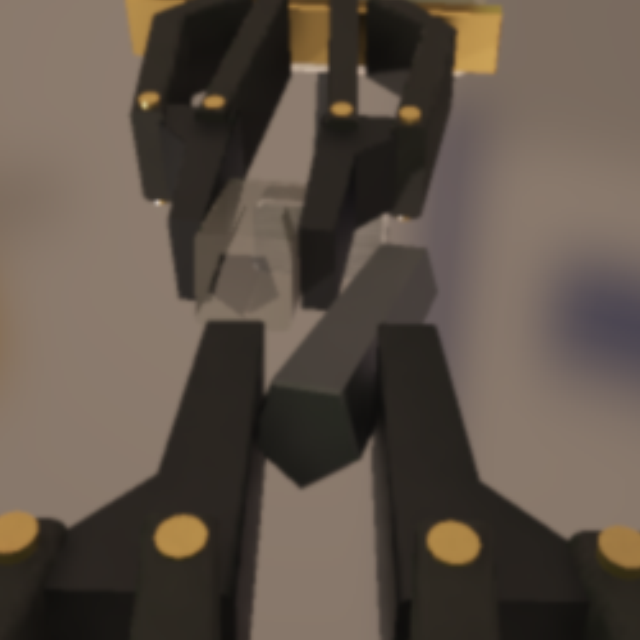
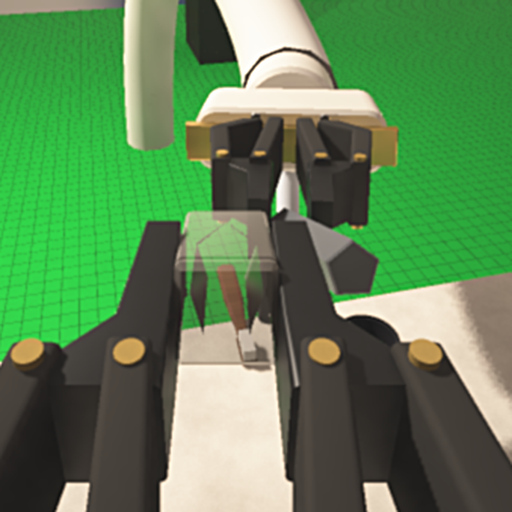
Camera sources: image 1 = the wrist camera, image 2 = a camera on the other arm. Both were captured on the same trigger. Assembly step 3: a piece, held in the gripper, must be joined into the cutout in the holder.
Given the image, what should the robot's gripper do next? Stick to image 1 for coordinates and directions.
Tilt the piece's back end 10 deg to the right and 9 deg further from the camera, pivoting on its tip. Move the piece 29 mm to the left and 11 mm further from the camera. Then guide it straight in.

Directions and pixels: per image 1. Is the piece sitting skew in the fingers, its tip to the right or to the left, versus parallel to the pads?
Right

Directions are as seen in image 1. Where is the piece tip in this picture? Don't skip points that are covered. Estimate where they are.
x=402, y=275

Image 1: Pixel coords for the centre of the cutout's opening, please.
x=243, y=283

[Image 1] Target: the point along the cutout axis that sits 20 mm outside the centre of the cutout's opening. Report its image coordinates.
x=220, y=335

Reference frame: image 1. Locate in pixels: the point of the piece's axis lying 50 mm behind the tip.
x=343, y=369

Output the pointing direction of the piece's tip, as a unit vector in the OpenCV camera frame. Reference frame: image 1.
[0.25, -0.12, 0.96]

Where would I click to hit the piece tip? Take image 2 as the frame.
x=353, y=270

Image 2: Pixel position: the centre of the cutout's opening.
x=226, y=252

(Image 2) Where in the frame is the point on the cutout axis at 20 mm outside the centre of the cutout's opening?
x=226, y=224

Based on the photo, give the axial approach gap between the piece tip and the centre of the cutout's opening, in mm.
2 mm

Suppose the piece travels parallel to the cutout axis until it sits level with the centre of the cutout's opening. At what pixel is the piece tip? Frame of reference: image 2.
x=355, y=272

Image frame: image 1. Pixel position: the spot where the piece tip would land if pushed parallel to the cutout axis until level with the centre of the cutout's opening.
x=402, y=271

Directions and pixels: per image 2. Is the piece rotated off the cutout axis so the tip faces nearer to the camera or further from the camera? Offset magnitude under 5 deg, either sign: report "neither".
Nearer

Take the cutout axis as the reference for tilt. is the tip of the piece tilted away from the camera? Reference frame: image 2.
no
